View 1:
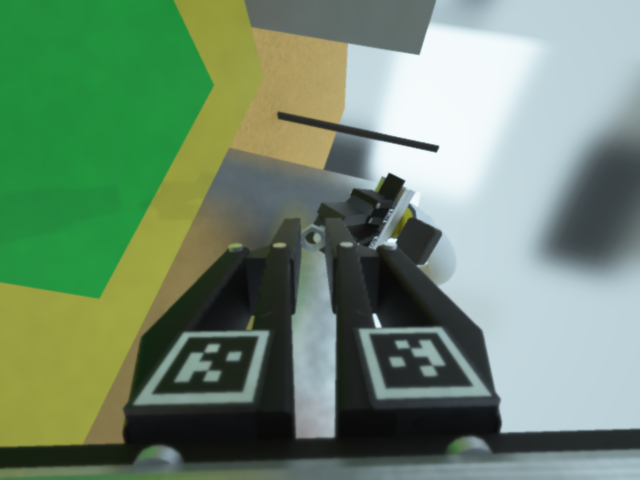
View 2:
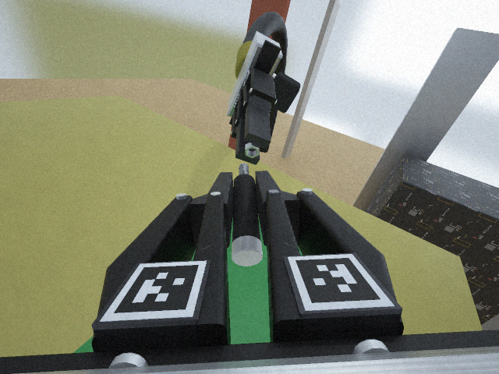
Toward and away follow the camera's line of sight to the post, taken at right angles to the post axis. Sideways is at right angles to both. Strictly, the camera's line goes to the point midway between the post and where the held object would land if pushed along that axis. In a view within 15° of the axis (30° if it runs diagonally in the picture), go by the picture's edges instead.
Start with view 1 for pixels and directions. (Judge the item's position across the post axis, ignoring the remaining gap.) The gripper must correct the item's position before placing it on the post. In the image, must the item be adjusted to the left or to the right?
To the right
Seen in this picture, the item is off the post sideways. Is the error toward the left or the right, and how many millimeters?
Toward the left, 3.8 mm
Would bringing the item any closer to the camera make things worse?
Yes
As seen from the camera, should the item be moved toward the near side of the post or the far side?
far
